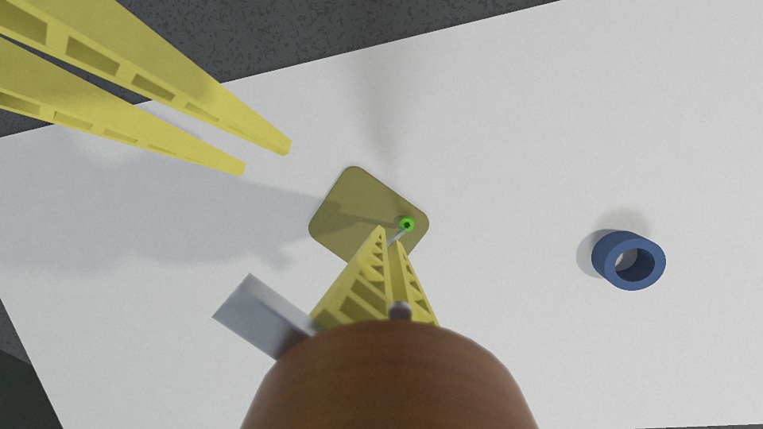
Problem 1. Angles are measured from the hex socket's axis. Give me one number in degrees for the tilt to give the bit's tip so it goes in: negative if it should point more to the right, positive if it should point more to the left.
+10°

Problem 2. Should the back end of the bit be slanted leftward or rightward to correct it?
It should be slanted rightward.

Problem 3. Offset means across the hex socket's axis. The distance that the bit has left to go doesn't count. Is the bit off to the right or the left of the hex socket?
It's off to the left.

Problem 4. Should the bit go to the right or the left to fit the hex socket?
It should go to the right.

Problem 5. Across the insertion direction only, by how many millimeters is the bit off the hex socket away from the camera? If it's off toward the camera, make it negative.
+4 mm

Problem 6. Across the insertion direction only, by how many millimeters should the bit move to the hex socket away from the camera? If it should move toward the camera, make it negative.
-4 mm

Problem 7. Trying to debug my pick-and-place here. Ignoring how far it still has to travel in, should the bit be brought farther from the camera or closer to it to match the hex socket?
Closer

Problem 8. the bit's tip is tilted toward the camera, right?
no
